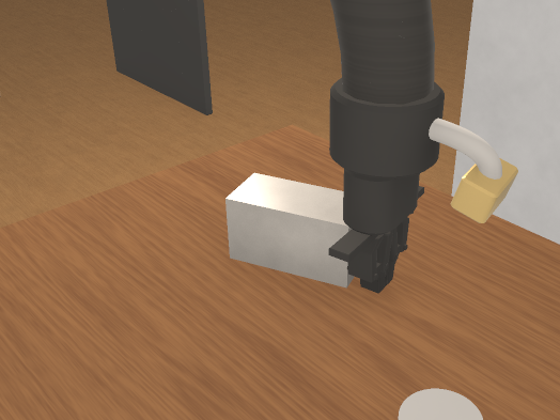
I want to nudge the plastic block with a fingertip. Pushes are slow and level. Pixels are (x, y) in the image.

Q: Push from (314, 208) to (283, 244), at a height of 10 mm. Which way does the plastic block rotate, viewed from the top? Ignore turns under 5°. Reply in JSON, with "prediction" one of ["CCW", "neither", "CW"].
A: {"prediction": "CCW"}
